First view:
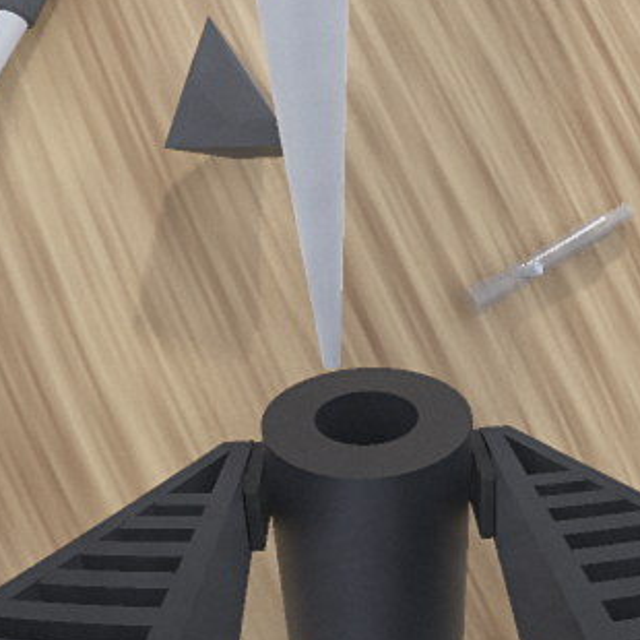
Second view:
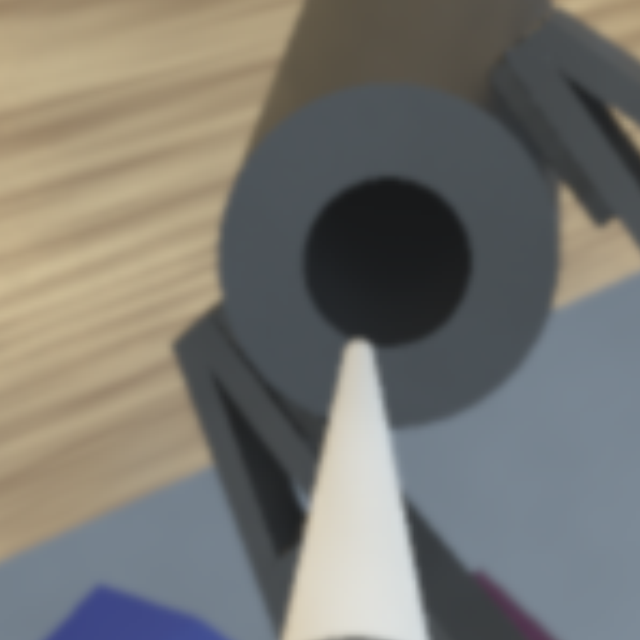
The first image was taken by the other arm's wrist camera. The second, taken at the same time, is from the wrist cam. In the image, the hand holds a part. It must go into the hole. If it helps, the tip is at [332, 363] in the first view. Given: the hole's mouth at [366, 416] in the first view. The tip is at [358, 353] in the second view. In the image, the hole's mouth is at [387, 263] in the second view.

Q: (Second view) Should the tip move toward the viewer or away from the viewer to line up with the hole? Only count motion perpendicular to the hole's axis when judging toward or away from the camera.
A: Toward

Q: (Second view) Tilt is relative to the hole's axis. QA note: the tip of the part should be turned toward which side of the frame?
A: Right

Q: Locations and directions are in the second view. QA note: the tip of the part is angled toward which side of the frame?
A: Left

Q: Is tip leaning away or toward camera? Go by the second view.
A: toward

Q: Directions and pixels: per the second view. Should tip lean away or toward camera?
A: away
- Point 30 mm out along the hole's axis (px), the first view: [355, 175]
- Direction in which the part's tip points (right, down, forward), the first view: [0.06, 0.91, 0.42]
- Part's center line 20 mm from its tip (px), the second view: [357, 486]
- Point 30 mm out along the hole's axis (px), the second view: [360, 410]
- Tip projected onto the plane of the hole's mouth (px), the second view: [366, 314]
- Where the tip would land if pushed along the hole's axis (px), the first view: [336, 426]
